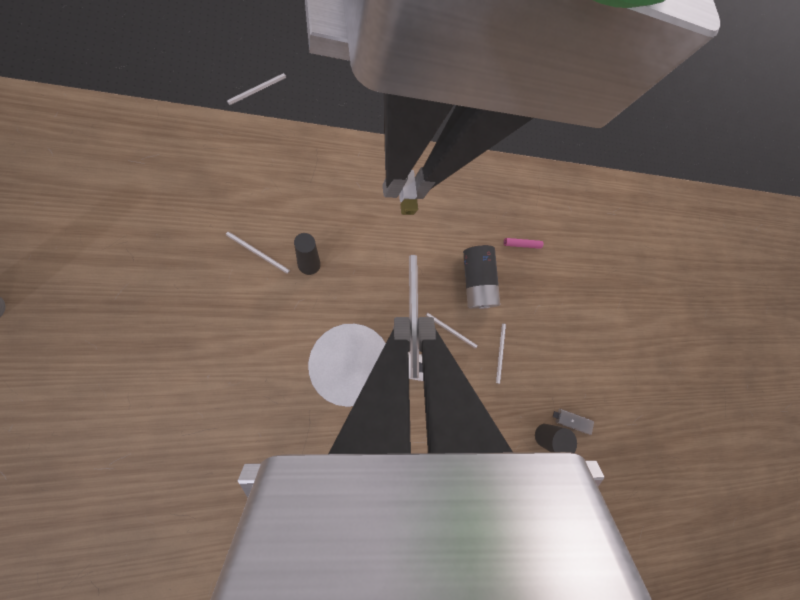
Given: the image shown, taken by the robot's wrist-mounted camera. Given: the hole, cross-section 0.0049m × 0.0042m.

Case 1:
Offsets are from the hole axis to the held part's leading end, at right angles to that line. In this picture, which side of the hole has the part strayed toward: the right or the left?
It has strayed toward the left.
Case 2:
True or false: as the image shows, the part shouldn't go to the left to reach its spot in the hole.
True
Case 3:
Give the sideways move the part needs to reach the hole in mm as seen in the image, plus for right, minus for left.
+0.9 mm
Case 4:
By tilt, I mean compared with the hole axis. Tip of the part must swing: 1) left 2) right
1
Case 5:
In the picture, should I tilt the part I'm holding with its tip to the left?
Yes
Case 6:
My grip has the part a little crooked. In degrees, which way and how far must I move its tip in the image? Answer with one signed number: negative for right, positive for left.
5°
